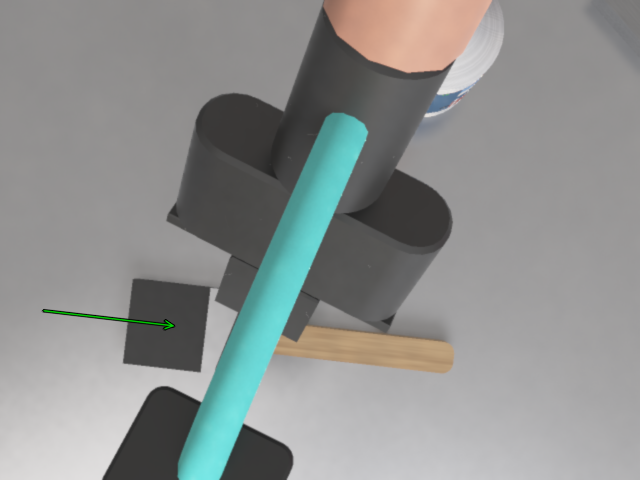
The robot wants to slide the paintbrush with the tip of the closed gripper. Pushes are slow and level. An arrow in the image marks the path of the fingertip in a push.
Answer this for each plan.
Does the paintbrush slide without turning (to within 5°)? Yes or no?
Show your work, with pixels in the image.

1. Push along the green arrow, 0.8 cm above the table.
Center of mass: [255, 335]
Path: [43, 310] to [173, 325]
The line of the push goes through the center of mass.
That leaves almost no lever to turn it.
Answer: Yes
